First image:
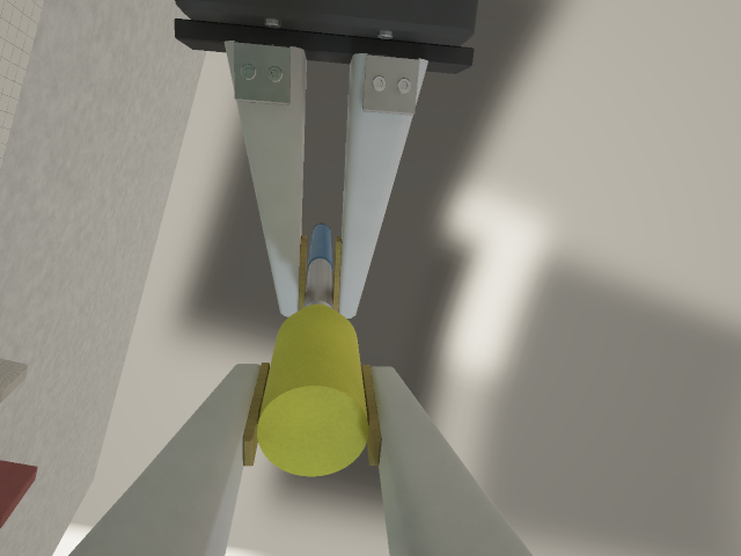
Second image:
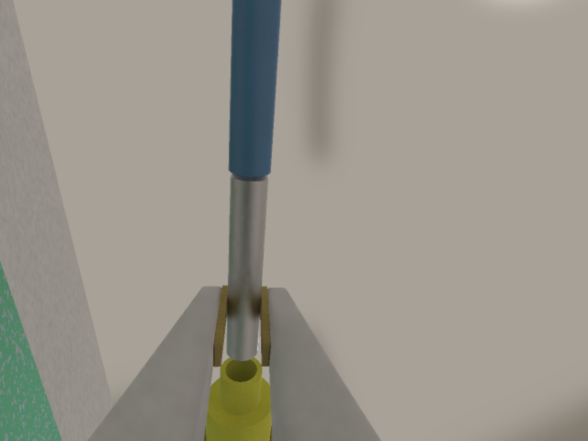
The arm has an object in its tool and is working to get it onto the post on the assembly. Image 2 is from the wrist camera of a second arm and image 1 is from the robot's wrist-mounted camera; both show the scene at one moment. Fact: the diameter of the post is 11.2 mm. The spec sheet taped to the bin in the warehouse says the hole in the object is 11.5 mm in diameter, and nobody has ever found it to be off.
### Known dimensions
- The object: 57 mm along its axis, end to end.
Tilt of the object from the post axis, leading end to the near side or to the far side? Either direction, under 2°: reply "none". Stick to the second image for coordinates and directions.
Near side

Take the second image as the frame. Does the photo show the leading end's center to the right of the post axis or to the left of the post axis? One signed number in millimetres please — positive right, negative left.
0.0
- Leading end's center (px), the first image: (317, 324)
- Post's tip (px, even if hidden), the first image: (318, 316)
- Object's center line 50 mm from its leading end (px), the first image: (314, 414)
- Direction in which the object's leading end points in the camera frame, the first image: [-0.09, -0.36, 0.93]
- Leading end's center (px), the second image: (241, 369)
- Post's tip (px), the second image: (242, 352)
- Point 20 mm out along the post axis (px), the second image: (240, 395)
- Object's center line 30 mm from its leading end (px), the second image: (239, 424)
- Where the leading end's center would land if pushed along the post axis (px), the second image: (242, 352)
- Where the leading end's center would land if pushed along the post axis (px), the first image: (318, 316)
